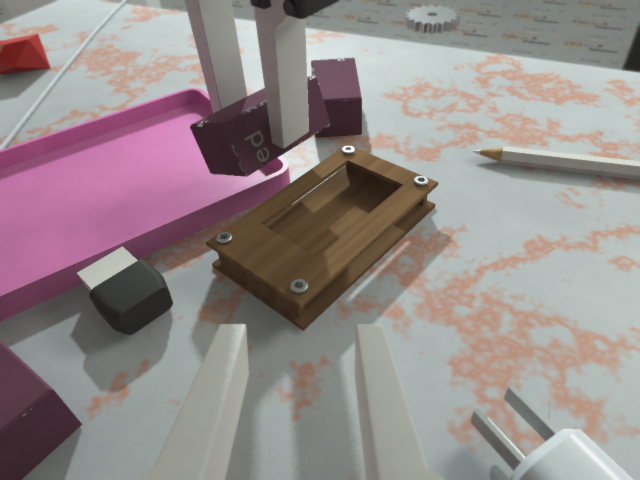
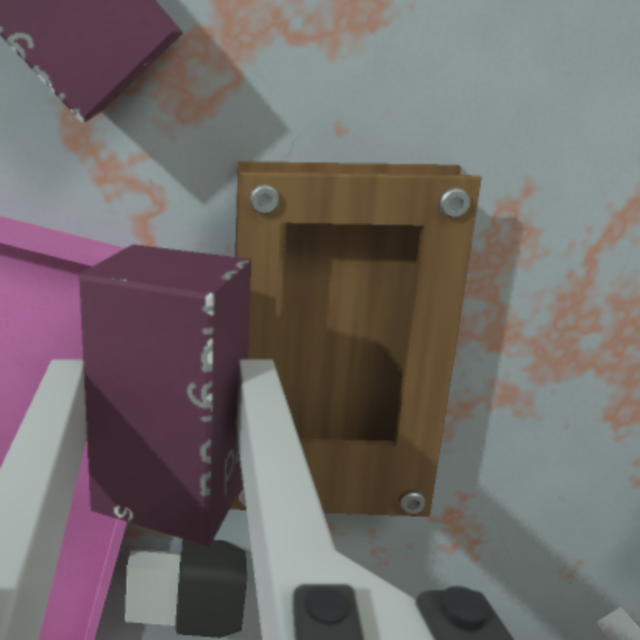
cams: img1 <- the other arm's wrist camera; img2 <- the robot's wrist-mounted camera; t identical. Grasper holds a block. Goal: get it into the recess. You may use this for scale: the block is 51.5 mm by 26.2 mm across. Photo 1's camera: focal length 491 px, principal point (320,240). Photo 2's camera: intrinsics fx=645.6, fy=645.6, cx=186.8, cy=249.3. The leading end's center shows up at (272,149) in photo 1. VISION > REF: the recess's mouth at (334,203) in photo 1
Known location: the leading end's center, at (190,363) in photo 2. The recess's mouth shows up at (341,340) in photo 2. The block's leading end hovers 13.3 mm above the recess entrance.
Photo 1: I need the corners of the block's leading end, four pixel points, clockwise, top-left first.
(213,174), (293,127), (328,126), (247,176)
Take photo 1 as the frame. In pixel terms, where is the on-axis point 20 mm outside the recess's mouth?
(332,163)
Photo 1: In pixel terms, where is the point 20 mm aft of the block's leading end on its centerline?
(256,105)
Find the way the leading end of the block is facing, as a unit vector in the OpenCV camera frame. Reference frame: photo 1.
[0.30, 0.84, 0.45]
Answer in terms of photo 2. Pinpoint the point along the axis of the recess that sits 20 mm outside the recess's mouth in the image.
(359,383)
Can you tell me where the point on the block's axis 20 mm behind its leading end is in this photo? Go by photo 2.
(150,408)
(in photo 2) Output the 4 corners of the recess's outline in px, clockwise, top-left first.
(280,222), (424,225), (396,446), (268,442)
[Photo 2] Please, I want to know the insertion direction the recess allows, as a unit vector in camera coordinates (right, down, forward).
[0.04, -0.31, 0.95]
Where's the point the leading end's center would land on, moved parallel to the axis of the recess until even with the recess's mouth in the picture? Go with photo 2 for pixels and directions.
(193,337)
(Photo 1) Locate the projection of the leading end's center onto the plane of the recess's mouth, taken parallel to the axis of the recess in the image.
(275,174)
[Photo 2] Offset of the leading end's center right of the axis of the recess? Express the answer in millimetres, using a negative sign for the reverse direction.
-34.1
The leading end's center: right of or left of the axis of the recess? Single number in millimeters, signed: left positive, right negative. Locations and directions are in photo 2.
34.1
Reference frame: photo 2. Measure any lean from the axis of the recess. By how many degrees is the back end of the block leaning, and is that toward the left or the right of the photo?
20°, toward the left.
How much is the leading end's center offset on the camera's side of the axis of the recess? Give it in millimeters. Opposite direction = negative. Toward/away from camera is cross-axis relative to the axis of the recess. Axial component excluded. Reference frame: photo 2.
6.7
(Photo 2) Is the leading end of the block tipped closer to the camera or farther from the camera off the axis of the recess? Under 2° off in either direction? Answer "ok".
farther
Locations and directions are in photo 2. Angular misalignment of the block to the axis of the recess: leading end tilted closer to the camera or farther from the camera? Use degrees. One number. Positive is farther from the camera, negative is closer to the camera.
5
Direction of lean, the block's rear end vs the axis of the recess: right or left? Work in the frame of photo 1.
left
